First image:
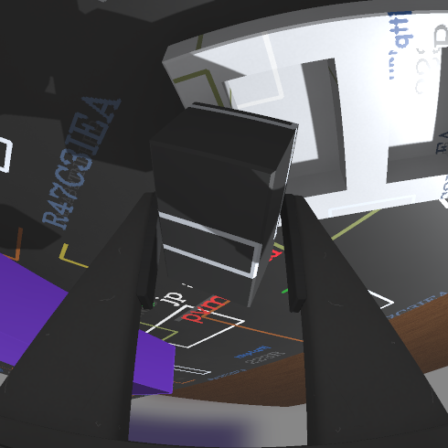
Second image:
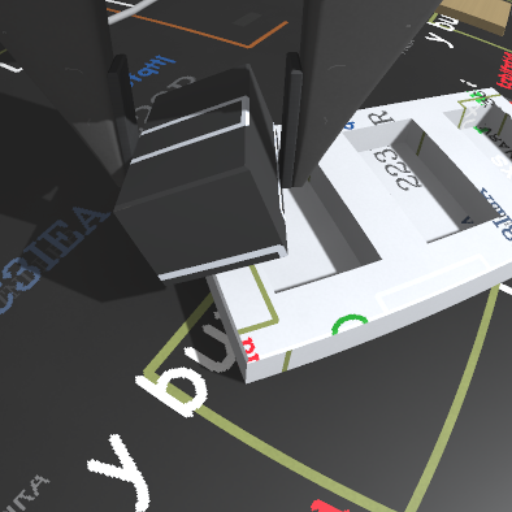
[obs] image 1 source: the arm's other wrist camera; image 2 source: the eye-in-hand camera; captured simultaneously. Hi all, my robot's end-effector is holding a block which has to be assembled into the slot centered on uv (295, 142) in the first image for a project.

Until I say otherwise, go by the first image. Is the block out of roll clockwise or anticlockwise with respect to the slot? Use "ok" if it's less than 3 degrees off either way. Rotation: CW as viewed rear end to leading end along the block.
Clockwise
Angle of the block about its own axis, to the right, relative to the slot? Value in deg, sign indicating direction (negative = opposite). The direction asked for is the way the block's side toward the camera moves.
+19
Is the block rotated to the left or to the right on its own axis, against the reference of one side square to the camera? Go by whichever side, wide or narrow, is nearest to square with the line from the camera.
Left
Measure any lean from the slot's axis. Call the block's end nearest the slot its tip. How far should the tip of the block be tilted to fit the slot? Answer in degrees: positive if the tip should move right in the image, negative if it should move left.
-20°
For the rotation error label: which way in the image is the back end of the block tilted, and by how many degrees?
Left, 20°
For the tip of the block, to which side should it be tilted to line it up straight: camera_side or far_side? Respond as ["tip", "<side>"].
["tip", "camera_side"]
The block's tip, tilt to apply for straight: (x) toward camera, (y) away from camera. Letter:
x
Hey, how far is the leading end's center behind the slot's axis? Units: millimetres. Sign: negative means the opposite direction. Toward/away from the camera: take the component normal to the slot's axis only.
+5.2
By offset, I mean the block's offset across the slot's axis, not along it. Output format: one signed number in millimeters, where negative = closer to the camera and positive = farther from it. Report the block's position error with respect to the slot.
5.2
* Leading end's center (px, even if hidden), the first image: (239, 185)
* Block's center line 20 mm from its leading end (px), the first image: (212, 229)
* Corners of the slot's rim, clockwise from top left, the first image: (221, 82), (334, 57), (346, 190), (265, 204)
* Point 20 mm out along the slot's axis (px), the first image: (306, 189)
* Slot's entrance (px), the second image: (290, 205)
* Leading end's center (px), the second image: (229, 201)
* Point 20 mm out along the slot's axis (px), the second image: (297, 148)
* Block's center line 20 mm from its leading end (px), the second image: (196, 135)
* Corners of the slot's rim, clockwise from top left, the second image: (212, 159), (301, 140), (382, 259), (275, 293)
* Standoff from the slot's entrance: 10.5 mm
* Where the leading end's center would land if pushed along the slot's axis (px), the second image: (229, 229)
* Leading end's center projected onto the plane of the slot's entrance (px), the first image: (238, 162)
